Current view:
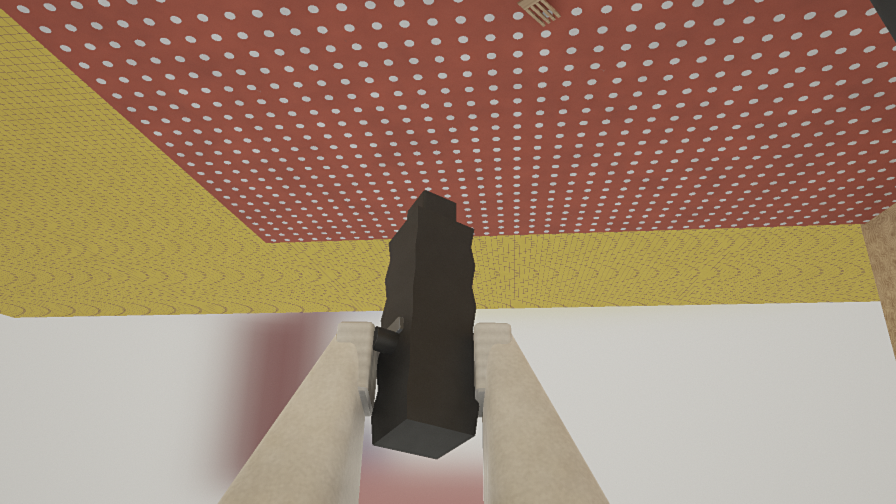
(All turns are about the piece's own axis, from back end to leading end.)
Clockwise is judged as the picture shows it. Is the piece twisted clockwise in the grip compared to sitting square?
yes
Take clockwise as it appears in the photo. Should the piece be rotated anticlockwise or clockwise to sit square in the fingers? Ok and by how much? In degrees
31 degrees anticlockwise
